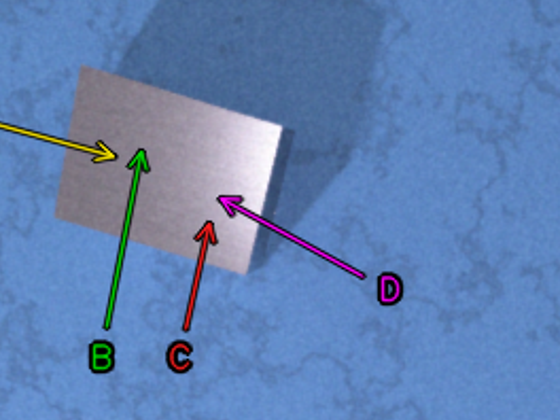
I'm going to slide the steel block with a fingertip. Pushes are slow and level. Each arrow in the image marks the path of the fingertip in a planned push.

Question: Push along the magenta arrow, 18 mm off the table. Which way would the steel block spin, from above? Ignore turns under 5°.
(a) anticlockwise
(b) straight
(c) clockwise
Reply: b

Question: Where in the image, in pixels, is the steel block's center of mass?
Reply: (177, 172)

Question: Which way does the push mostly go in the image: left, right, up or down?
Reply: left

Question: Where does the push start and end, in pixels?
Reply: From (362, 276) to (221, 198)
